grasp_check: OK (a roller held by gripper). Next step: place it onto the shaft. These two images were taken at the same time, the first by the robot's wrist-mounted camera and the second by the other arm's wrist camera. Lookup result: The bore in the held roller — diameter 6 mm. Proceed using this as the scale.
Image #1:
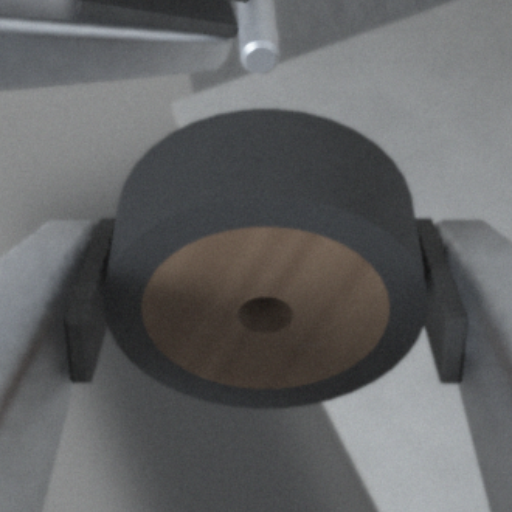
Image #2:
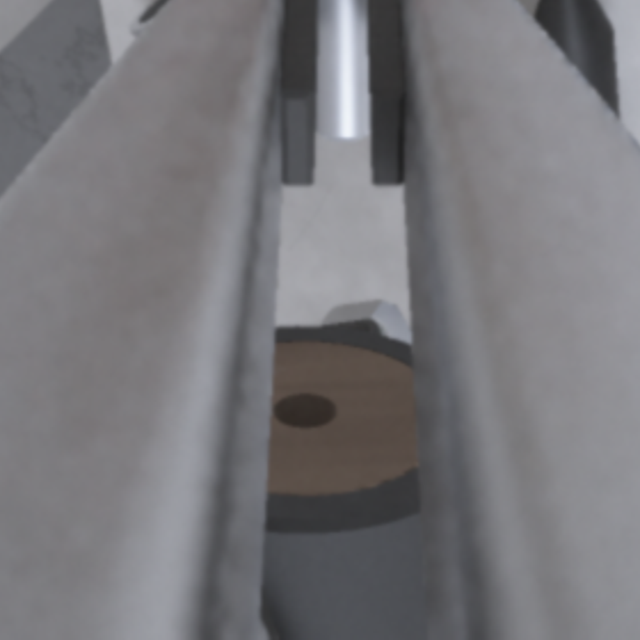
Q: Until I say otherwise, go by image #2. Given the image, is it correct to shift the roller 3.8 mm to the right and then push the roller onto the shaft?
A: No. Tilt the roller's tail end 2.9 deg further from the camera, pivoting on its leading end. Then make that move, and push it straight on.
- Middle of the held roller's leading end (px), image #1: [265, 222]
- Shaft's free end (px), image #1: [260, 60]
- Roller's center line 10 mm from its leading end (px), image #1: [265, 285]
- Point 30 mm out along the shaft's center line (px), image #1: [275, 211]
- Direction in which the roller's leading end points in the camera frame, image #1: [0.01, -0.71, 0.70]
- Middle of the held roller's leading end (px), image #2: [305, 410]
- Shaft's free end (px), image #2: [343, 132]
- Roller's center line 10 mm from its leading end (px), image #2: [304, 505]
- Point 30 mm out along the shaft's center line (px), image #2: [346, 432]
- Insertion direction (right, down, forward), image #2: [-0.01, -0.95, -0.32]
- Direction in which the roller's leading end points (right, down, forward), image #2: [0.02, -0.96, -0.27]
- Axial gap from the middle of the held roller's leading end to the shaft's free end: 27.8 mm
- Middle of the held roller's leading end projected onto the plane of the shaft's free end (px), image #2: [299, 131]
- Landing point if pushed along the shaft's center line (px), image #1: [253, 83]
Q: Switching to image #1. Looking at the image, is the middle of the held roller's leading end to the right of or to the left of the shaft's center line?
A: Left
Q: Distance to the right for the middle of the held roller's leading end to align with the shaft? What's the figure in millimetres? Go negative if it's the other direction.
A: 1.2
